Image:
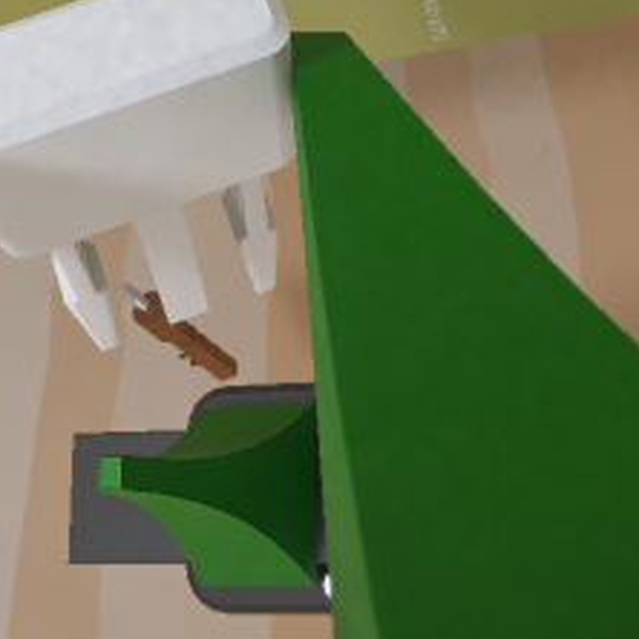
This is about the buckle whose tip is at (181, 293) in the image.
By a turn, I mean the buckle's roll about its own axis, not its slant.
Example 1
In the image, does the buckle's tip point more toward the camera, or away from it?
away
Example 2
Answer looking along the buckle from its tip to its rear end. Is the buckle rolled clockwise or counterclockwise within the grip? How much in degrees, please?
clockwise, 20°
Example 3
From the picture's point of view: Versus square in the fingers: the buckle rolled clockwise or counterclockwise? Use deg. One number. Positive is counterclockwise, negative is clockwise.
20
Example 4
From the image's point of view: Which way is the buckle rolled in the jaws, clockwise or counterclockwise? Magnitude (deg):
counterclockwise, 20°
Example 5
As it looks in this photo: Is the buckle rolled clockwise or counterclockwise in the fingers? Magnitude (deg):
counterclockwise, 20°
